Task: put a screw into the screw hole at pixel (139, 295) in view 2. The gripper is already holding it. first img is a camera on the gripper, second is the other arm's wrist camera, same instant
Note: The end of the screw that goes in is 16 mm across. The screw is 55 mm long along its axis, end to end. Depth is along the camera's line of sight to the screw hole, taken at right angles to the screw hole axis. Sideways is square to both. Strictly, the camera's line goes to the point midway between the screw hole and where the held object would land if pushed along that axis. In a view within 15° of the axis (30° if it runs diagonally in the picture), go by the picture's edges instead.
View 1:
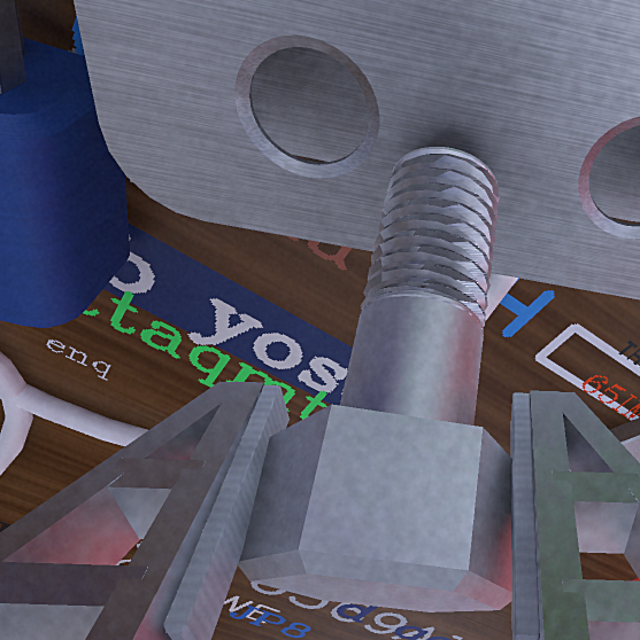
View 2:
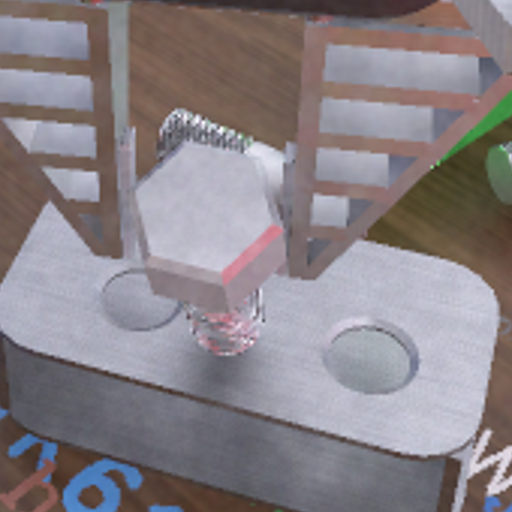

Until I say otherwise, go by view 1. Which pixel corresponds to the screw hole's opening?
[308, 111]
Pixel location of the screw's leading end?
[445, 184]
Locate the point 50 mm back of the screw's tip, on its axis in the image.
[386, 542]
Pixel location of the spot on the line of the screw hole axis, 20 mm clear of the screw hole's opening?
[266, 175]
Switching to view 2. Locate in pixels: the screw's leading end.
[226, 320]
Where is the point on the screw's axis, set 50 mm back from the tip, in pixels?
[205, 219]
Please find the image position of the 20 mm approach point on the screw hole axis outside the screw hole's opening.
[138, 229]
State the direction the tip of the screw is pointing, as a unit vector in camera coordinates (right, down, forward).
[0.15, 0.54, 0.83]
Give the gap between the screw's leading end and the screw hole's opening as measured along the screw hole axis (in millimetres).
5 mm
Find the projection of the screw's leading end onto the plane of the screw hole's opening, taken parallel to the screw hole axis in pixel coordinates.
[225, 335]
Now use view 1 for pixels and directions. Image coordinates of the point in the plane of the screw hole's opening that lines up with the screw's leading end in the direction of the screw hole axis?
[447, 170]
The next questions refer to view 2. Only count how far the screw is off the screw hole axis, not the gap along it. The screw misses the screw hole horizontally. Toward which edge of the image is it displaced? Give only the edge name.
right
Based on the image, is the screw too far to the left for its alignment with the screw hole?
No
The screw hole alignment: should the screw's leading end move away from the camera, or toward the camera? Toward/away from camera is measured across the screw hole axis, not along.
Away
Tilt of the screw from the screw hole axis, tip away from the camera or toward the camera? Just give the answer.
Away
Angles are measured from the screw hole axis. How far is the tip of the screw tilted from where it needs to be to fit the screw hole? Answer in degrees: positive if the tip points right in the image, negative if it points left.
+6°
